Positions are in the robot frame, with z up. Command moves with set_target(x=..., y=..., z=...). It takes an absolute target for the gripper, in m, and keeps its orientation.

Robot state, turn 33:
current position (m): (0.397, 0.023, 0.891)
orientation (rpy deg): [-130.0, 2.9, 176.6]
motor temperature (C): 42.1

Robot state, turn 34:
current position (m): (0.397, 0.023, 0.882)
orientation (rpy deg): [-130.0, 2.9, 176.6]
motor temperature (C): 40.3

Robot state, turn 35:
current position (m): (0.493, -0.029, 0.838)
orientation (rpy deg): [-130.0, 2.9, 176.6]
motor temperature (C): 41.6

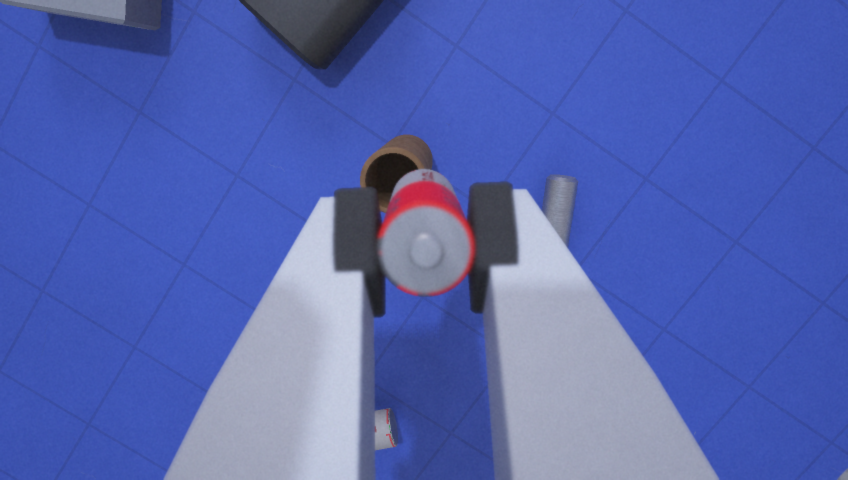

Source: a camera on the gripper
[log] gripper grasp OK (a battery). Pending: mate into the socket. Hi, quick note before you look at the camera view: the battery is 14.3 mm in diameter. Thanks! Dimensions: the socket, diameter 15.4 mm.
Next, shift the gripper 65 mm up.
set_target(x=0.493, y=-0.029, z=0.903)
